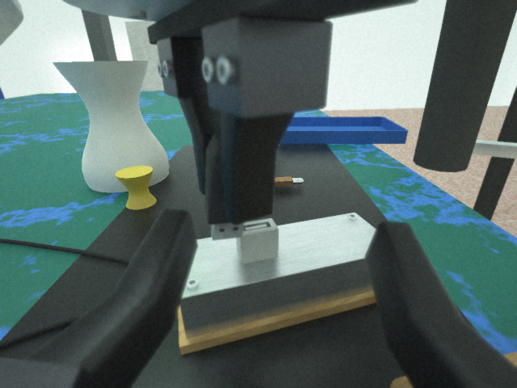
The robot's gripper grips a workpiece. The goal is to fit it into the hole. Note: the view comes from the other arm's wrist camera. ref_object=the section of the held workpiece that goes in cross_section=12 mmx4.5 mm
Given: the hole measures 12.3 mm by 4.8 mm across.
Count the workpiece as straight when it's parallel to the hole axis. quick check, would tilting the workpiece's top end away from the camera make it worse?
no
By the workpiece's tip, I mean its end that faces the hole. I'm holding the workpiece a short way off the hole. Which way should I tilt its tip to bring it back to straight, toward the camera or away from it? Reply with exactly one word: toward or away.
toward
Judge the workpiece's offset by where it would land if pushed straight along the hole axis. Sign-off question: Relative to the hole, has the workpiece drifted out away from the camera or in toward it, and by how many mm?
In toward the camera, 8.9 mm
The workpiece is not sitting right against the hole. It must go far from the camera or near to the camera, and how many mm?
Far from the camera, by 8.9 mm.
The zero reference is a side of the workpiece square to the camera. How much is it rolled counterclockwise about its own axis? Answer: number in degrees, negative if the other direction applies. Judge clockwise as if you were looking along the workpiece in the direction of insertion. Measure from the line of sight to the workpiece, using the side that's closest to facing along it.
15
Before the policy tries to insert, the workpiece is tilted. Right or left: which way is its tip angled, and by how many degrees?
Left, 8 degrees
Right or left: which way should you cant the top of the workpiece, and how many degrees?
Left, 8 degrees
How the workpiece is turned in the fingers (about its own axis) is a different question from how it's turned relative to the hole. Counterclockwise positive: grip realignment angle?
+14°
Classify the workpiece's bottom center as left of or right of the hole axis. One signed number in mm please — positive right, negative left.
-12.5
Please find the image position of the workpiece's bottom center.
[226, 234]
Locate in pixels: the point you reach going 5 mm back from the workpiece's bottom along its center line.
[227, 226]
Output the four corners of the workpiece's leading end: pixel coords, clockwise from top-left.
[210, 232], [240, 229], [242, 237], [212, 241]
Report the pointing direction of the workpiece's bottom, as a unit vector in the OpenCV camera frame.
[-0.14, 0.75, 0.64]
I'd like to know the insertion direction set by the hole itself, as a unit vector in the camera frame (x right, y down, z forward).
[0.02, 0.90, 0.43]
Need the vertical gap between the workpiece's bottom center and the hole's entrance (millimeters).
2.4
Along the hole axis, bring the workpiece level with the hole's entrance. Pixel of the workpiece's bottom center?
[227, 240]
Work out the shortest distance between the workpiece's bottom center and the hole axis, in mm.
15.4
